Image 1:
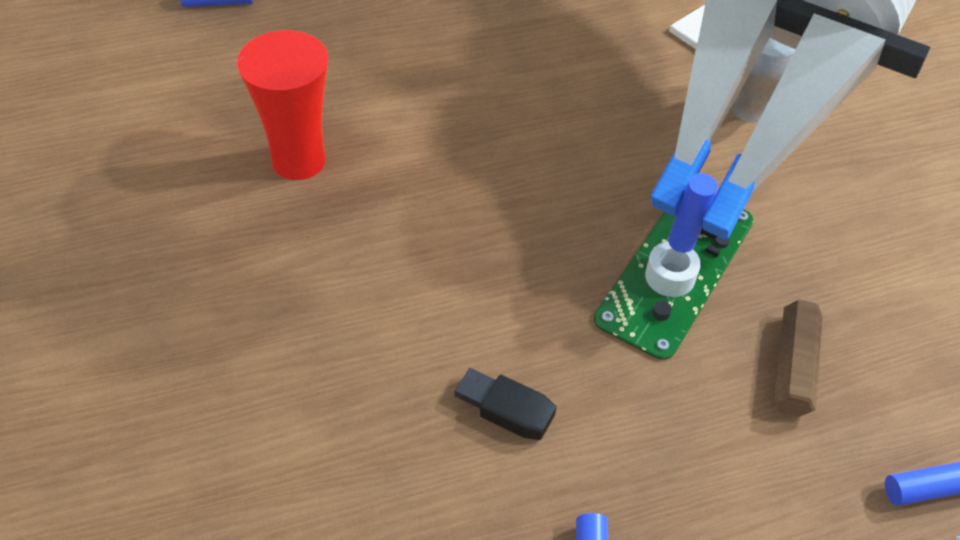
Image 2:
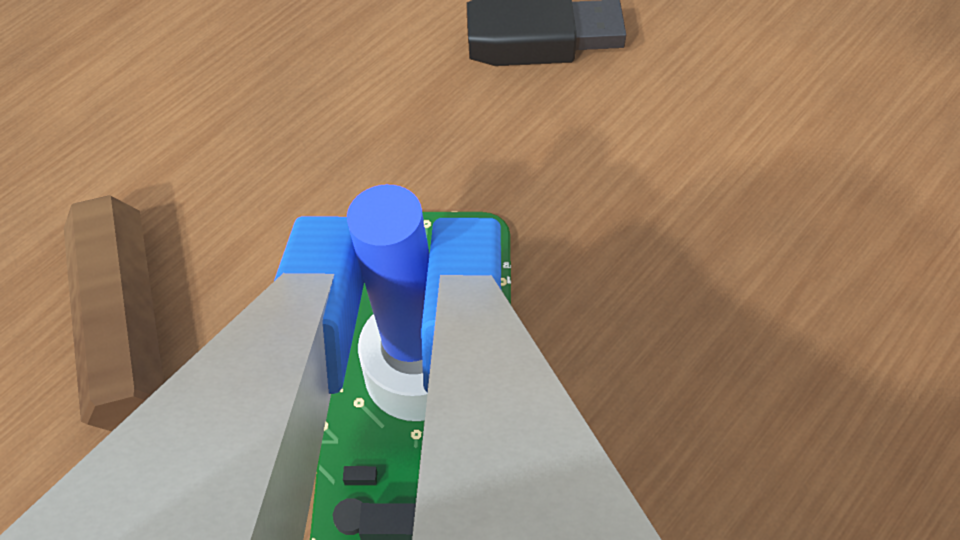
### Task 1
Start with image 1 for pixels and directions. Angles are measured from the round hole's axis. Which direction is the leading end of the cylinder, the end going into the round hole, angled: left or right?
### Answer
left
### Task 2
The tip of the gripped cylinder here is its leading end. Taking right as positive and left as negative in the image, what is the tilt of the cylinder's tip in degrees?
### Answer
-3°
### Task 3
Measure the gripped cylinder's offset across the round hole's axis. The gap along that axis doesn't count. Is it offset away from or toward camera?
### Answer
Away
